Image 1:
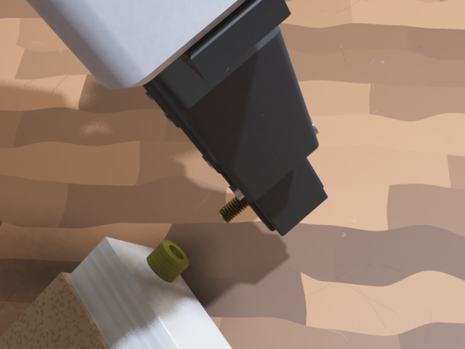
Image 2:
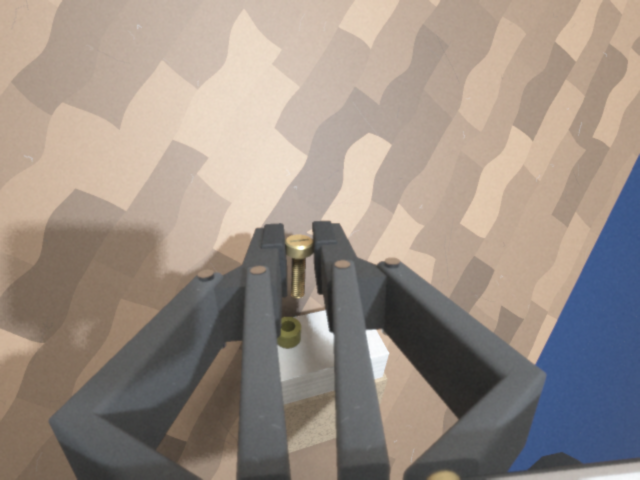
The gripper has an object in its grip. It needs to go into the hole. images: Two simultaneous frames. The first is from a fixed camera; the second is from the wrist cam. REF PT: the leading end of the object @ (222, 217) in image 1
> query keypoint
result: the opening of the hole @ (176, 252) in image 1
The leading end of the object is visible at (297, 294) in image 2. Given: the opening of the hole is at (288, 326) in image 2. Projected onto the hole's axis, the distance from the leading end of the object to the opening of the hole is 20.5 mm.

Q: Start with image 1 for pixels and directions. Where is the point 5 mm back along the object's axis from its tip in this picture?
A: (233, 207)
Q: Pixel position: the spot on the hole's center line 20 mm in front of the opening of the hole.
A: (216, 211)
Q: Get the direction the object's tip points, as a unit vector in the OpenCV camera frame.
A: [-0.77, 0.64, 0.06]
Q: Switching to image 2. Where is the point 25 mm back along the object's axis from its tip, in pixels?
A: (299, 242)
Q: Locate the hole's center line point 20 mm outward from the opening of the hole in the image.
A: (288, 295)
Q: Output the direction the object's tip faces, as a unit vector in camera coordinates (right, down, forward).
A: [-0.06, 0.88, 0.48]
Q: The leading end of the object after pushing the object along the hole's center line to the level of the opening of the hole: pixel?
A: (296, 326)
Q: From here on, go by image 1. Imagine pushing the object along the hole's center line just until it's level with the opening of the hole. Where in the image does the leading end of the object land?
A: (180, 260)
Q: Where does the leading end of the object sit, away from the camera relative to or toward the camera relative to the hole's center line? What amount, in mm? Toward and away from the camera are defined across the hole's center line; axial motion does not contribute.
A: Toward, 2.8 mm
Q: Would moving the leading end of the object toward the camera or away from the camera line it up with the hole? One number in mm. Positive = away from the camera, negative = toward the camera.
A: 2.8
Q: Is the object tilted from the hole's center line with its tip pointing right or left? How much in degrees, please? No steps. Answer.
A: Left, 6°
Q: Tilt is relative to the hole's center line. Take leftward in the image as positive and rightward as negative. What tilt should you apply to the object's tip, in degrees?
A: -6°
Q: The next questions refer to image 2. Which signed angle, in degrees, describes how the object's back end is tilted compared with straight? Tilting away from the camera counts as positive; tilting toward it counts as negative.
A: +9°
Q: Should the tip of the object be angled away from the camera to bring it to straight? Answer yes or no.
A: yes
